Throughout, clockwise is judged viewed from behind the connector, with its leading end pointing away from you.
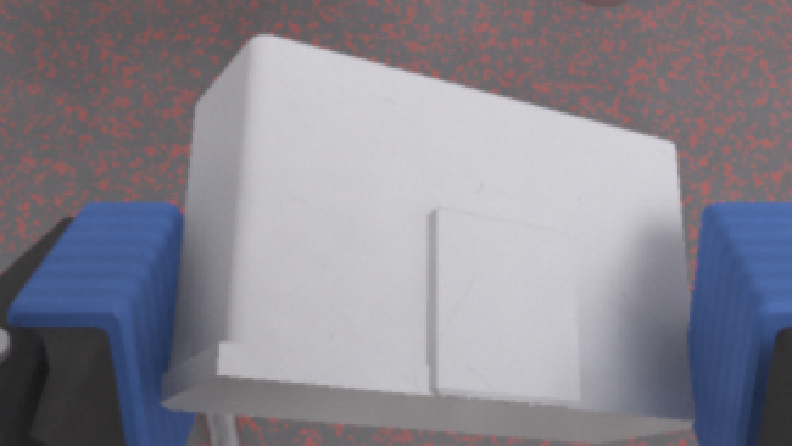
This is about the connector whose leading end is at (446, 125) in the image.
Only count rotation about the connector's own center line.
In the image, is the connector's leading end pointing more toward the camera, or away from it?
away

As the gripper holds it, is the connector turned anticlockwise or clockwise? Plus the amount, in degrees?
30.4 deg clockwise

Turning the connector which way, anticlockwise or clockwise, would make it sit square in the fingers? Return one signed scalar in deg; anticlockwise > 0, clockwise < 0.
30.4
